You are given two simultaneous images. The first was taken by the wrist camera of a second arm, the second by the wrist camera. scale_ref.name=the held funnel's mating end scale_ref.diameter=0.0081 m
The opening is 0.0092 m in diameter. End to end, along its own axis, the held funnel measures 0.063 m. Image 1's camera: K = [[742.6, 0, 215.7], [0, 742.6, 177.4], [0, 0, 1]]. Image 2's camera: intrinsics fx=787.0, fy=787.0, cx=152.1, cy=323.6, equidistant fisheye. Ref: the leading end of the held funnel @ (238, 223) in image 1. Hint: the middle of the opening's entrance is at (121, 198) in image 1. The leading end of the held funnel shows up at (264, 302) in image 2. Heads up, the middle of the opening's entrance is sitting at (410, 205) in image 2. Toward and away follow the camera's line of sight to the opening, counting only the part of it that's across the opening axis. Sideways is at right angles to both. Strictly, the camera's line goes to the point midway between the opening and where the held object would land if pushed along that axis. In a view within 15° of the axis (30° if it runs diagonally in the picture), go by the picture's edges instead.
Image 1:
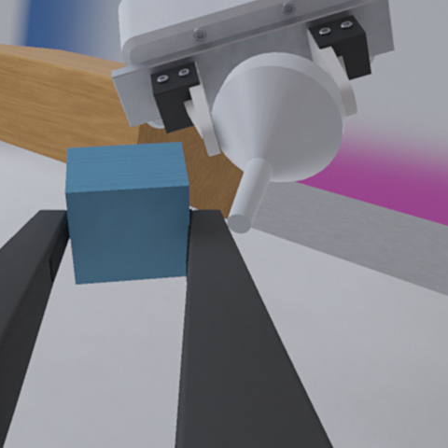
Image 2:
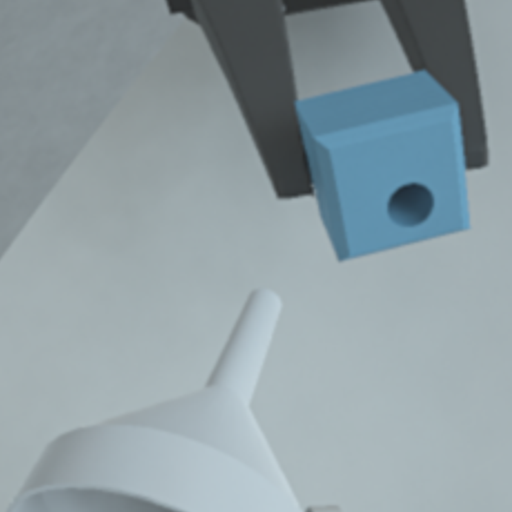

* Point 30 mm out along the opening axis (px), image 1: (118, 136)
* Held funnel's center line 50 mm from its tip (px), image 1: (274, 131)
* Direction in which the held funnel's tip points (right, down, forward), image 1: [-0.25, 0.55, -0.80]
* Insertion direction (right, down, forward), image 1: [0.13, 0.56, -0.82]
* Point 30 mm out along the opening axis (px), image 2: (466, 297)
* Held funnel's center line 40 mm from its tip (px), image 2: (199, 461)
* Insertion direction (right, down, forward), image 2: [-0.02, -0.59, 0.81]
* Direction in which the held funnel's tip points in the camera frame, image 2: [0.35, -0.63, 0.69]
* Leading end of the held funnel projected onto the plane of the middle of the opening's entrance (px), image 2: (263, 298)
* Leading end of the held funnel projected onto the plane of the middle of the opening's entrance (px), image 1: (239, 227)
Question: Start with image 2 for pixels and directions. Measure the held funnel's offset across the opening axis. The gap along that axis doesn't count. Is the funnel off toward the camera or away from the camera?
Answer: away from the camera
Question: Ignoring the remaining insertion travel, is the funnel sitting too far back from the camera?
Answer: Yes.
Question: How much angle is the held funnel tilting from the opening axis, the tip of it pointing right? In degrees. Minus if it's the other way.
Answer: 22
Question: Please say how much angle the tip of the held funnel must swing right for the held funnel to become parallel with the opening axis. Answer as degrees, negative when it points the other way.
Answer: -22
